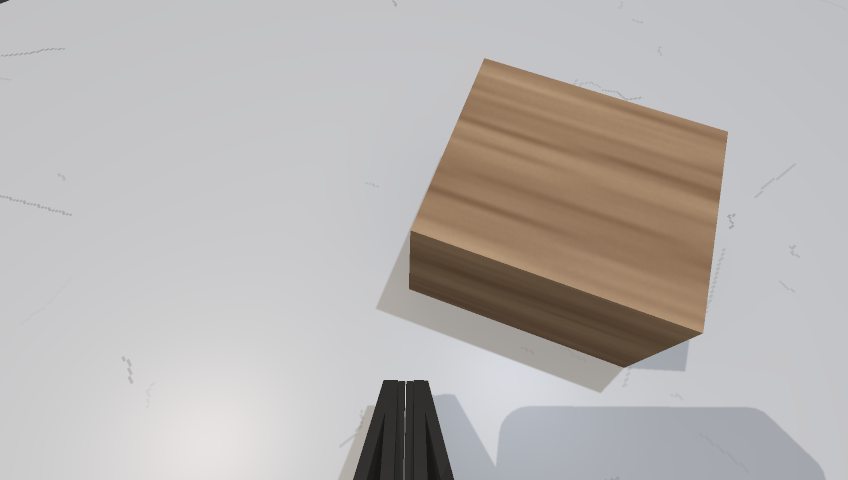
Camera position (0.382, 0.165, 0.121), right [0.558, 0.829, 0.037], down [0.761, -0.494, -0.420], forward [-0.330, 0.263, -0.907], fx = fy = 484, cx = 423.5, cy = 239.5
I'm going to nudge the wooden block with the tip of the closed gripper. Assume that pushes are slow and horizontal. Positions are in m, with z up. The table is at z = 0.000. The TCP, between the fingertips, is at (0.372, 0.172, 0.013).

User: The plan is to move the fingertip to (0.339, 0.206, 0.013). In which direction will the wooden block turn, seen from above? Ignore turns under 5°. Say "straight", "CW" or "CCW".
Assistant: CW

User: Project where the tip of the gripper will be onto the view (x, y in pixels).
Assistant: (448, 211)

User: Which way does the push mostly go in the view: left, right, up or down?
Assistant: up

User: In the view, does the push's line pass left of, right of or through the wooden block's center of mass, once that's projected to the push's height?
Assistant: Left of it
